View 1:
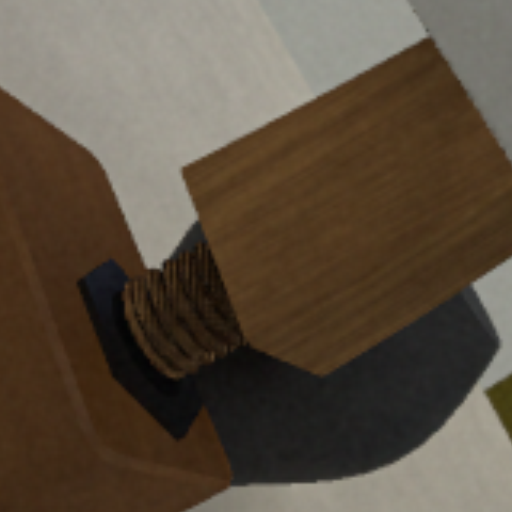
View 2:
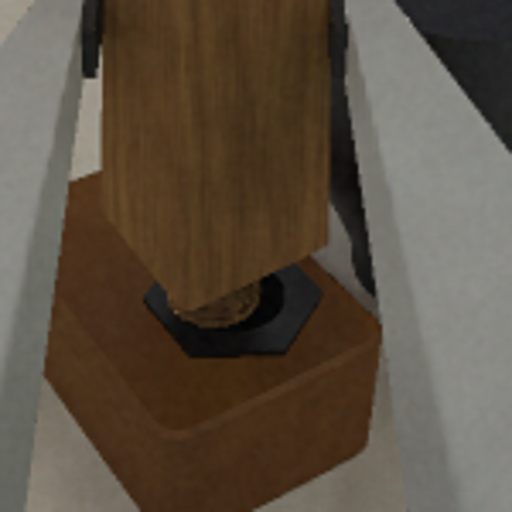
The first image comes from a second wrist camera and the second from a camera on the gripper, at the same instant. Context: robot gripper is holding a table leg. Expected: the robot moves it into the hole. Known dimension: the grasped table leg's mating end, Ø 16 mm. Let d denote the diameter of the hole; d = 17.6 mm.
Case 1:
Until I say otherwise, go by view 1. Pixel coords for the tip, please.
(153, 330)
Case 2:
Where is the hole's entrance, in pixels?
(147, 344)
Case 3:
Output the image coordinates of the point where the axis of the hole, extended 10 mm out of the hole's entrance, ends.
(206, 309)
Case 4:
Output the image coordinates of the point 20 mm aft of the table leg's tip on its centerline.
(277, 263)
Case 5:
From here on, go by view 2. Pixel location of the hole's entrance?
(233, 294)
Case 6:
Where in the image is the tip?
(213, 293)
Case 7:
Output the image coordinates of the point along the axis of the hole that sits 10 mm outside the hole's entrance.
(234, 251)
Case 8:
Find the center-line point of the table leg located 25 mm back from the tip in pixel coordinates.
(213, 184)
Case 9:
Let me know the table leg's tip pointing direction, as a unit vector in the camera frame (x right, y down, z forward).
[0.00, 0.83, 0.55]
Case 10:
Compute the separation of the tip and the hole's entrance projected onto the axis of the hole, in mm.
3 mm
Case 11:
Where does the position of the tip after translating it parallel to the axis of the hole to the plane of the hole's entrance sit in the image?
(213, 306)
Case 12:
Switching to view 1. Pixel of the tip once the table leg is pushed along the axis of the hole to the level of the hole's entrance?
(134, 341)
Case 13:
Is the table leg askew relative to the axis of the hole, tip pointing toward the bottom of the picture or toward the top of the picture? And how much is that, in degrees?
up, 2.3 degrees
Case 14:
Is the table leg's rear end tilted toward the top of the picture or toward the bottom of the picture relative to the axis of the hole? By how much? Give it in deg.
down, 2.3 degrees
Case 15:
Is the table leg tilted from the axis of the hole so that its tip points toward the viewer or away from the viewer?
away
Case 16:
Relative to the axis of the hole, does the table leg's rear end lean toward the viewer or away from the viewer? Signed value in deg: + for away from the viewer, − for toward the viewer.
-3.4
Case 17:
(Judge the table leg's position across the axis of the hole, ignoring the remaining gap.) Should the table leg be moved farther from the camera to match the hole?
Yes
